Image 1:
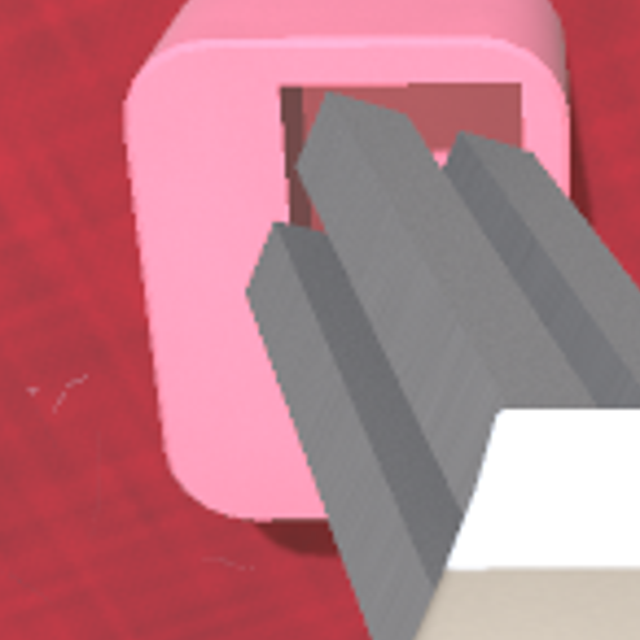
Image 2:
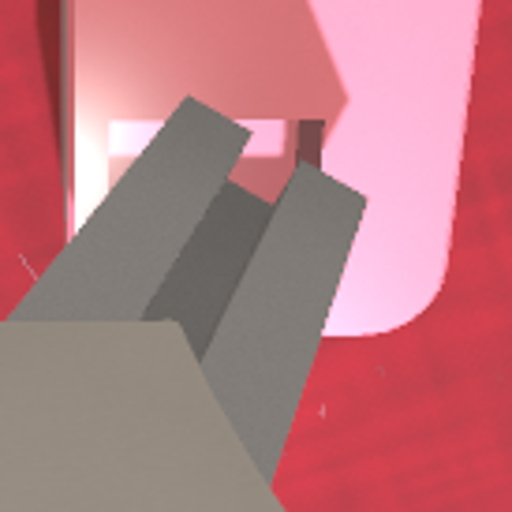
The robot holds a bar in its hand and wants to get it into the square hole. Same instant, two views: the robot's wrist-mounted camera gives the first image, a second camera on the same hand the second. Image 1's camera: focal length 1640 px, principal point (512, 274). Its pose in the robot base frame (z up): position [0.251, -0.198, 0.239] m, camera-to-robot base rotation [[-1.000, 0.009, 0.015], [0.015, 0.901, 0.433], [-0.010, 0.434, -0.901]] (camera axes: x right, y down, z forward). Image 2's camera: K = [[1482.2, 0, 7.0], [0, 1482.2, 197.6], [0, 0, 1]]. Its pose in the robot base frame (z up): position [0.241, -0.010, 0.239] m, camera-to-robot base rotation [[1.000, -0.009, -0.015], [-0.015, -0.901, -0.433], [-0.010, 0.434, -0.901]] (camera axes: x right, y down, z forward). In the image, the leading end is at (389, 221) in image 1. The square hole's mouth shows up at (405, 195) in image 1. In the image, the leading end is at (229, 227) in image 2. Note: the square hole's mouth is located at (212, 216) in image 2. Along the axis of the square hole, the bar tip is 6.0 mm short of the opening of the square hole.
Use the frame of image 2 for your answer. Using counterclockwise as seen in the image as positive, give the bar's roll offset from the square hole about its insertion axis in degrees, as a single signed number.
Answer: -25

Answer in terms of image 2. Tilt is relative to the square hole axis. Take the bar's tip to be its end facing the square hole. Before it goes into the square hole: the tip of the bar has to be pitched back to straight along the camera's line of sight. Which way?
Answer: Toward the lens

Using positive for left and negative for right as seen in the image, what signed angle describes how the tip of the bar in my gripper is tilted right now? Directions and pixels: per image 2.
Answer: -17°

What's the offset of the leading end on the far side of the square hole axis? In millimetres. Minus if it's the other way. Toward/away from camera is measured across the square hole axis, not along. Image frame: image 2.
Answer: -0.6
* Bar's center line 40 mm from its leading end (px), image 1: (478, 381)
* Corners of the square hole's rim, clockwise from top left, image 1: (278, 85), (522, 82), (525, 299), (296, 301)
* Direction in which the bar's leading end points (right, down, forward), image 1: [-0.31, -0.48, 0.82]
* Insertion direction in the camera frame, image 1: [0.01, -0.43, 0.90]
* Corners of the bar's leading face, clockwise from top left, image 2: (187, 94), (369, 197), (268, 353), (99, 254)
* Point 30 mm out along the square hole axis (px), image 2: (237, 314)
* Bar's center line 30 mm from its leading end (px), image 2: (183, 308)
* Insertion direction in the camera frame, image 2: [0.01, -0.43, 0.90]
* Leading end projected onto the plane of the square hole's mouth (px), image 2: (224, 209)
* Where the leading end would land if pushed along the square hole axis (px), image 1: (392, 203)
